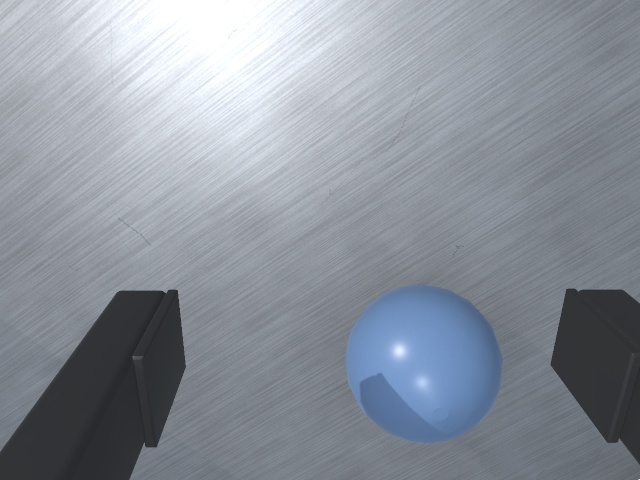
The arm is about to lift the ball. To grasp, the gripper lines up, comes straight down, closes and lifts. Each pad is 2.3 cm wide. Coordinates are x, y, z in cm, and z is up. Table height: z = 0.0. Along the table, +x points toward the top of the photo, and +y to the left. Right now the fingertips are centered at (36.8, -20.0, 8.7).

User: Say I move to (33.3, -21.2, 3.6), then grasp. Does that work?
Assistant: Yes.

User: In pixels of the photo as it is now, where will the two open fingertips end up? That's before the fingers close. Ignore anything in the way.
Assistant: (255, 334) and (511, 333)

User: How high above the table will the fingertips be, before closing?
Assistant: 3.6 cm

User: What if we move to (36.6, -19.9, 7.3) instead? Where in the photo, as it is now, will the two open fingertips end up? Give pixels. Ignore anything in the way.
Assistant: (191, 308) and (530, 306)

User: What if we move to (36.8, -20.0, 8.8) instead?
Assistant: (181, 331) and (558, 329)
